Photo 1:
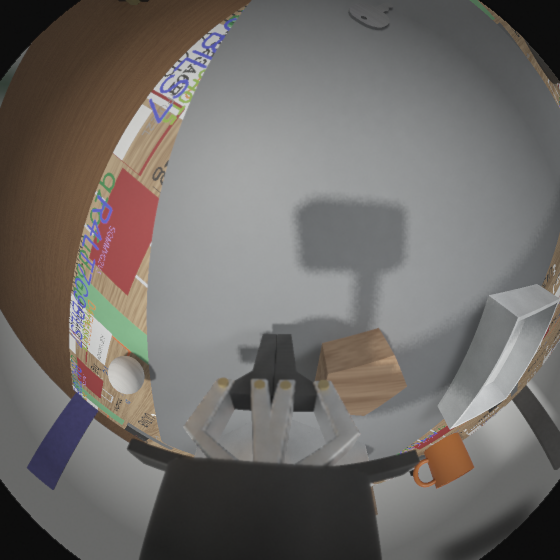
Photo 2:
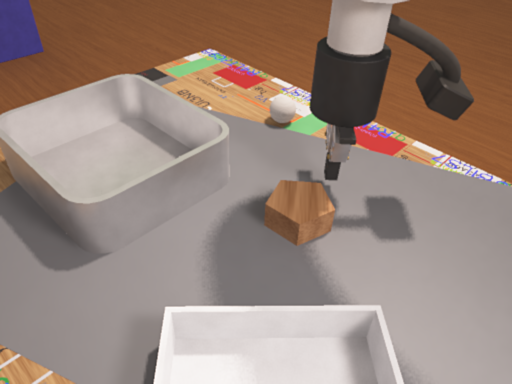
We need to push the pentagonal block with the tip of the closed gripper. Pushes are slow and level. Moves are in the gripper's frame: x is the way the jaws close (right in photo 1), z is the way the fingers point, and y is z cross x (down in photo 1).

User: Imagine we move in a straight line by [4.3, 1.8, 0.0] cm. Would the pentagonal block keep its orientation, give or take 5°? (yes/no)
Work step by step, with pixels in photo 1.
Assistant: The push goes from [277, 342] to [347, 362].
In photo 1, it goes mostly right.
The center of mass is at [358, 376].
The push's line passes above the center of mass.
Pushing right, above the center of mass, turns it clockwise.
Answer: no
